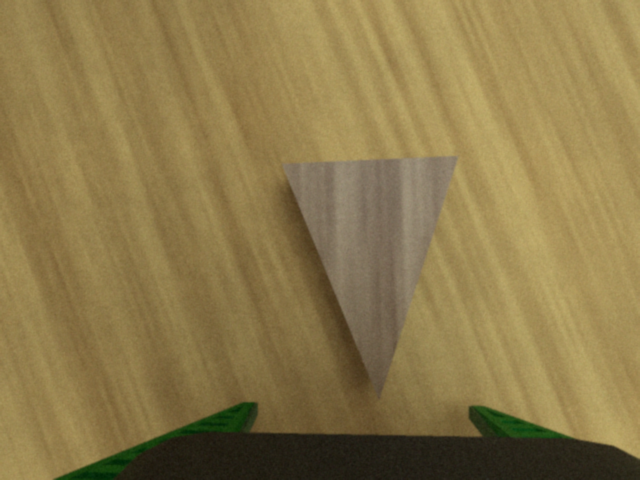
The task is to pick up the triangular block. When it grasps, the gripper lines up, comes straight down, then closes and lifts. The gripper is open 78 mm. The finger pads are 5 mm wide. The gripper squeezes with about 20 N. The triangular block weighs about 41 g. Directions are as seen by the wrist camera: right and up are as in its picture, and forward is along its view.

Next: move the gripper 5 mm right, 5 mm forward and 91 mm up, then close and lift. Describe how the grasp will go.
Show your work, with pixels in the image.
Open fingertips: (272, 170) and (475, 168)
Their height above the table: 14 mm
Way in: clear.
The fingers overlap it by 12 mm from their tips.
Width at the pads: 62 mm
Once gripped, the pads press on it head-on.
Weight: about 41 g
Center of mass: (369, 239), 28 mm horizontally from the middle of where it's gripped
The pads can hold that.
Answer: It's held firmly, and lifts cleanly.

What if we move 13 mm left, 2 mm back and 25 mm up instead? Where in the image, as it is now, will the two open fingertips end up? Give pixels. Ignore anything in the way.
(222, 342) and (434, 344)

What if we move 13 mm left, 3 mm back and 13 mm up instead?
(222, 376) and (436, 379)

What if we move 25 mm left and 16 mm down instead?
(190, 451) and (399, 455)
